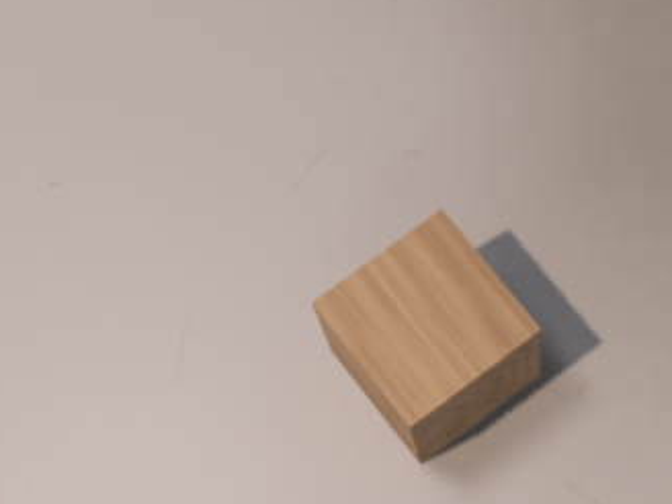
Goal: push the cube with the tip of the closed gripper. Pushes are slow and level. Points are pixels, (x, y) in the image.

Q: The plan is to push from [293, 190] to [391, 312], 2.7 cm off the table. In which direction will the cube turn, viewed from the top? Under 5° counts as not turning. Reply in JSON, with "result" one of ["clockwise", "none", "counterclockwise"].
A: {"result": "counterclockwise"}
